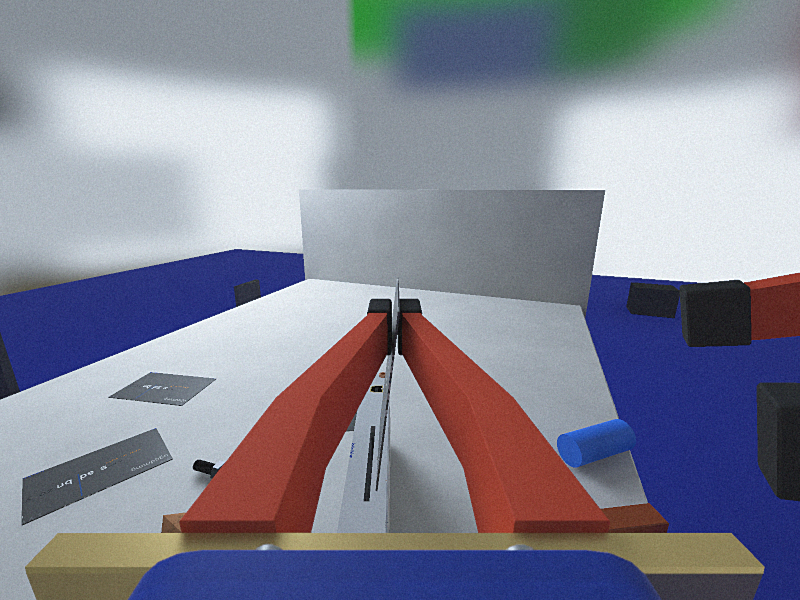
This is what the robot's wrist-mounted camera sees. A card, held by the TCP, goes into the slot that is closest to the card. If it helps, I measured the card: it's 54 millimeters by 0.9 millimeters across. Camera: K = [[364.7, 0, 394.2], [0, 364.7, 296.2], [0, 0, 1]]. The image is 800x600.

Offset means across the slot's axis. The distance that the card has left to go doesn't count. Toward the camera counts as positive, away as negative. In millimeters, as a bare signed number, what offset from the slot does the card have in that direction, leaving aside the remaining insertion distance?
5.0

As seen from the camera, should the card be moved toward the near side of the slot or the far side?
far

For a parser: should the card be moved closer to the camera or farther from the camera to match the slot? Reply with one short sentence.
It should be moved farther from the camera.

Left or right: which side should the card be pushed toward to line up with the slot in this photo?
left

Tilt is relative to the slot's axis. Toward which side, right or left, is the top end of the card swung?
right
